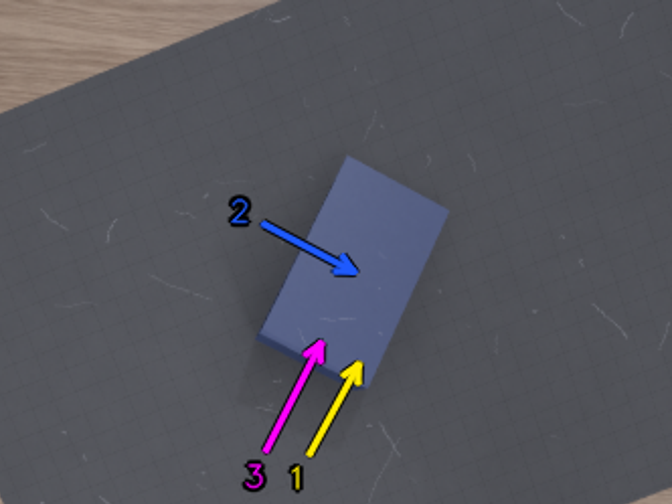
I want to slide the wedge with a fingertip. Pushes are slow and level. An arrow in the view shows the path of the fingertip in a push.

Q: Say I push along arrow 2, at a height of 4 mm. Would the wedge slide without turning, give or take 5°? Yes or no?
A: No
